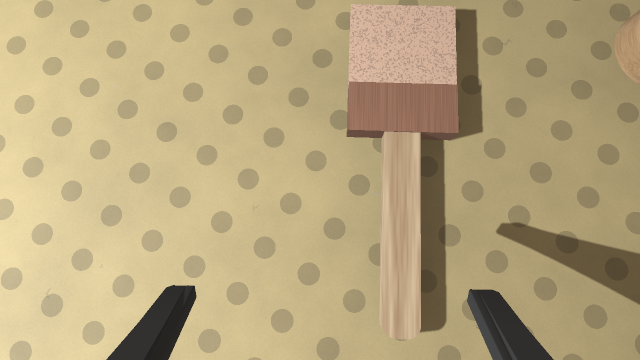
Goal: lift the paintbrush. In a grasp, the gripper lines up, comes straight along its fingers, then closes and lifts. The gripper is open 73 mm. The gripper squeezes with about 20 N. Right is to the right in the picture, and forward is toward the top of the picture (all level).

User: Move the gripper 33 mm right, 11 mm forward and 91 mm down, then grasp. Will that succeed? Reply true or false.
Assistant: true
